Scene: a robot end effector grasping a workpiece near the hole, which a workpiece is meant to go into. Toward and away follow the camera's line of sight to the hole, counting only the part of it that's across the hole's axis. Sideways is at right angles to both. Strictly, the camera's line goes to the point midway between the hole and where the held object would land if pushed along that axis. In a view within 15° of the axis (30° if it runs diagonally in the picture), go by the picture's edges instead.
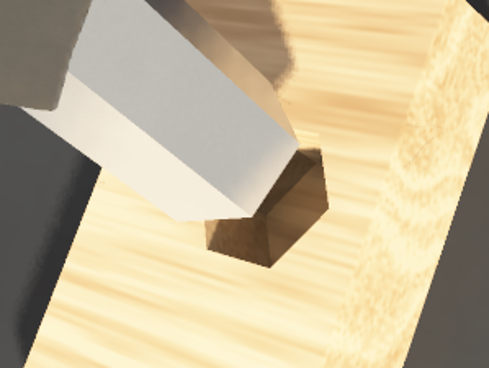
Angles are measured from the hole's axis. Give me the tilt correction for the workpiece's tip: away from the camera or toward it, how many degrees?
Toward the camera, 2°

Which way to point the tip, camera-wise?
Toward the camera.

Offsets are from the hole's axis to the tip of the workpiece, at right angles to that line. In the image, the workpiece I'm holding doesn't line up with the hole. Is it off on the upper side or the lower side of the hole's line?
upper

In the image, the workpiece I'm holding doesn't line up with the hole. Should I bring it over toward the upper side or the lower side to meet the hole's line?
lower

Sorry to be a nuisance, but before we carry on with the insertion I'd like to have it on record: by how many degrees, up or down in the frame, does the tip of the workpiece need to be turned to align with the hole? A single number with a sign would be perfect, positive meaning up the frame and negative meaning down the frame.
+5°

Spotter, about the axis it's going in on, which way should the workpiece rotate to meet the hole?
Clockwise

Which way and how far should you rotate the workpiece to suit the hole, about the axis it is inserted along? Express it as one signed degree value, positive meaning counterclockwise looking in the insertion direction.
-17°
